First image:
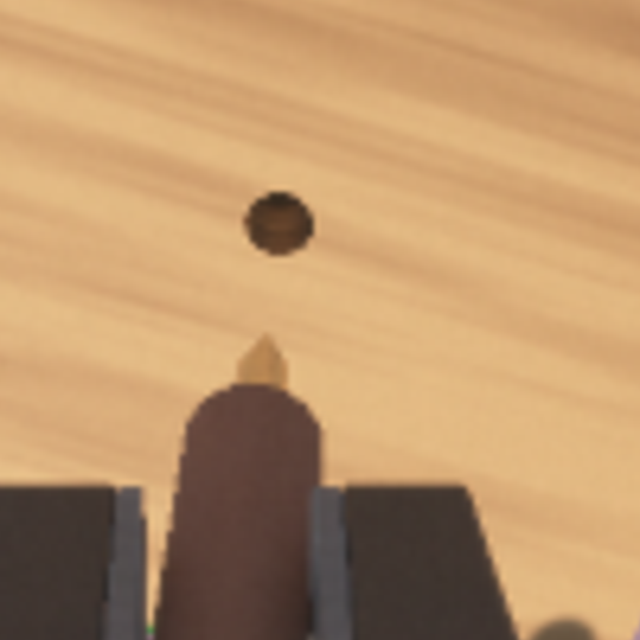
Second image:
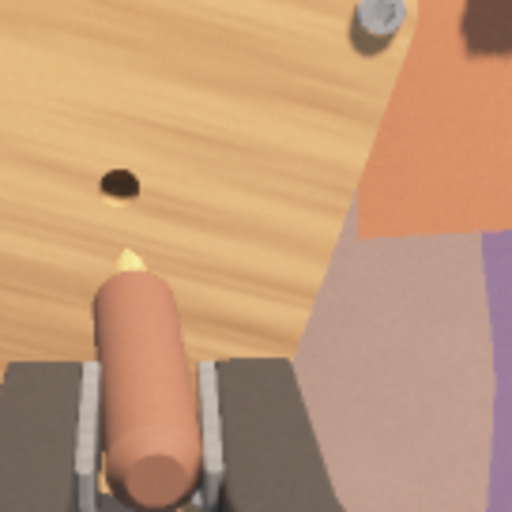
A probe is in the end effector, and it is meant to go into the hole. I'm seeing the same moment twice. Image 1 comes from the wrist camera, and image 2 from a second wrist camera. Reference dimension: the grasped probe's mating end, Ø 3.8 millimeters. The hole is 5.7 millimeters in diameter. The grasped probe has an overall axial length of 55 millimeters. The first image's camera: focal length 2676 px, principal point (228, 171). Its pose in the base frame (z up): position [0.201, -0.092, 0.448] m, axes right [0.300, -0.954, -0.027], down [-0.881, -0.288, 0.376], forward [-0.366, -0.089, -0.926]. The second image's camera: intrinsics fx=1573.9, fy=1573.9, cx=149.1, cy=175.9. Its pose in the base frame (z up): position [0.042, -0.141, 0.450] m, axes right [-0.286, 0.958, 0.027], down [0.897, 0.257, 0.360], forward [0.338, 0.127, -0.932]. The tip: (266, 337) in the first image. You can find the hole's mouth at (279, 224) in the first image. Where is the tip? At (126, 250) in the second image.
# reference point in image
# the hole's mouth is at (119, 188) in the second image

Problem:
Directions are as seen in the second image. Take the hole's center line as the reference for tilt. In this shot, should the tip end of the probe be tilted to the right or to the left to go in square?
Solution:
It should be tilted to the right.
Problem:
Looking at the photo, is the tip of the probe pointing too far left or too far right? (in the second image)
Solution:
It's pointing too far left.
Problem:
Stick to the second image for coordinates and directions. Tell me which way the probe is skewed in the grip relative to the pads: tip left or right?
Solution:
left
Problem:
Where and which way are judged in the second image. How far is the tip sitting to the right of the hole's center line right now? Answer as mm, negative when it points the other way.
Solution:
1
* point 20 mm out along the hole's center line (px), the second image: (120, 246)
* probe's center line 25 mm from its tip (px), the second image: (138, 339)
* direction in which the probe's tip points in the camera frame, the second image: [-0.06, -0.35, 0.94]
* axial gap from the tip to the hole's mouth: 21 mm
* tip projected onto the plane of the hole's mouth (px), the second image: (124, 188)
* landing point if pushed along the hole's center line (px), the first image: (270, 223)
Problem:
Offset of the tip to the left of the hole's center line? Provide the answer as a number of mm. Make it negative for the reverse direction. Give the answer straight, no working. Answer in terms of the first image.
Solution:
1
